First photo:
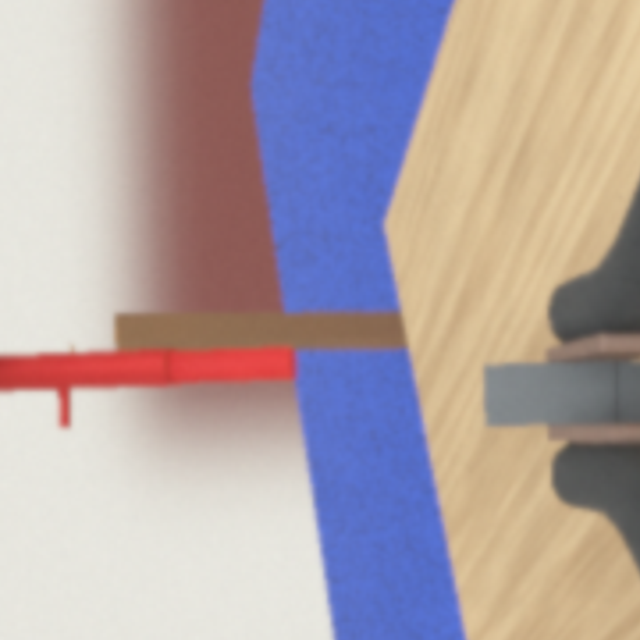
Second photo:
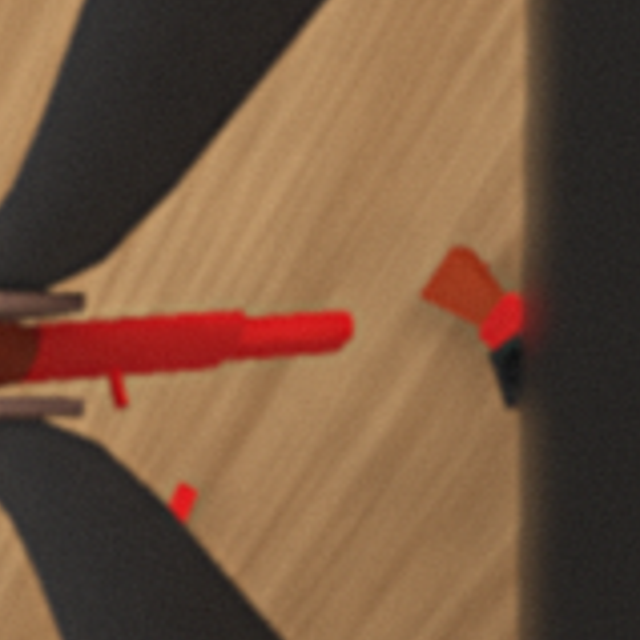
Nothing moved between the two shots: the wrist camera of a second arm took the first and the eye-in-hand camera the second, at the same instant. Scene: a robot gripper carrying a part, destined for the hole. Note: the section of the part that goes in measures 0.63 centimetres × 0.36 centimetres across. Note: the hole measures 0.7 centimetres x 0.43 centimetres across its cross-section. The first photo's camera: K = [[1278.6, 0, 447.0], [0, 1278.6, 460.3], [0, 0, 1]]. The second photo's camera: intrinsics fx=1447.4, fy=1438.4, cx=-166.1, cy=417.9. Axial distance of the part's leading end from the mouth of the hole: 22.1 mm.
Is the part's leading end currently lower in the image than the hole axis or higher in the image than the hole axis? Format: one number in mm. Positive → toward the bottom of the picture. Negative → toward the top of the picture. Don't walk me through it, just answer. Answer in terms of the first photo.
-4.3

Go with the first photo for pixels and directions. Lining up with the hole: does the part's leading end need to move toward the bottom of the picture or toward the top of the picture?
down
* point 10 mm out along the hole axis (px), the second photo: x=437, y=372
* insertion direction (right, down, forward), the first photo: [1.00, -0.02, -0.07]
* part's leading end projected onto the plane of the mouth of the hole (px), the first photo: x=483, y=359
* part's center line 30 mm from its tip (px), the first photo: x=36, y=372
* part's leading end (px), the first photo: x=293, y=363

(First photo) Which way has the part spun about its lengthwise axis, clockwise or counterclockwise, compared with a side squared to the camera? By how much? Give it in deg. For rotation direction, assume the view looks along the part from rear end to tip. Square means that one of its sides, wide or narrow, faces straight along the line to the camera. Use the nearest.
Hard to tell from this view: somewhere between 17 degrees clockwise and 15 degrees counterclockwise. I'd look again from closer, or from another side.

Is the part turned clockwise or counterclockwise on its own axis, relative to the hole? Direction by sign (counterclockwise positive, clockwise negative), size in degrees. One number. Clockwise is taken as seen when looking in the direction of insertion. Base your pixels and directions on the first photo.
+2

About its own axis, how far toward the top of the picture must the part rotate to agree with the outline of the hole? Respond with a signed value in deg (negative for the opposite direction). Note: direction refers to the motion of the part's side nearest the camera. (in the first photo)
-2
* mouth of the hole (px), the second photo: x=519, y=365

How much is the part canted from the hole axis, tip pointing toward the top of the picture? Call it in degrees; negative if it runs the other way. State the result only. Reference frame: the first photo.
+1

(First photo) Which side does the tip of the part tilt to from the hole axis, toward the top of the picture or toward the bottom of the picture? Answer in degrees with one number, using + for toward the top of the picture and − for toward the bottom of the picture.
+1
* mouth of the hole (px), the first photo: x=485, y=396
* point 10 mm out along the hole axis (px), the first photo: x=401, y=397

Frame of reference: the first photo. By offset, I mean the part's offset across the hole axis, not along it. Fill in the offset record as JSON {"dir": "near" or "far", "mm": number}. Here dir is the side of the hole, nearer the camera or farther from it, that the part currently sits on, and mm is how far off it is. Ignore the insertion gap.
{"dir": "near", "mm": 3.7}

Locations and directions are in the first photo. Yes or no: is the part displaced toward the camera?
Yes
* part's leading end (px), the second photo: x=340, y=331
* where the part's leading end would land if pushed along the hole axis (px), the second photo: x=527, y=316
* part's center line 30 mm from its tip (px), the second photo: x=78, y=350
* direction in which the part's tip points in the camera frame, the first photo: [1.00, -0.03, -0.01]
